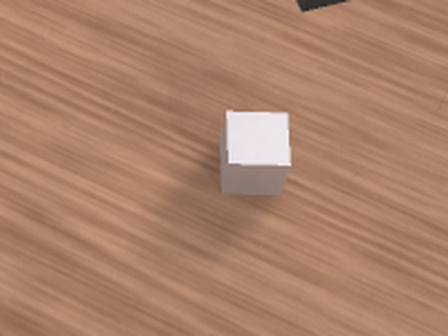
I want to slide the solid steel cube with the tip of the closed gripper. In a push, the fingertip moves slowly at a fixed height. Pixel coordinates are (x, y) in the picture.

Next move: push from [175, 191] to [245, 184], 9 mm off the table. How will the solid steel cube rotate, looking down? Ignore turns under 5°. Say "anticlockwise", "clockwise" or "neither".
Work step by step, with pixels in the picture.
In the picture, it goes mostly right.
The center of mass is at [254, 153].
The push's line passes below the center of mass.
Pushing right, below the center of mass, turns it counterclockwise.
Answer: anticlockwise
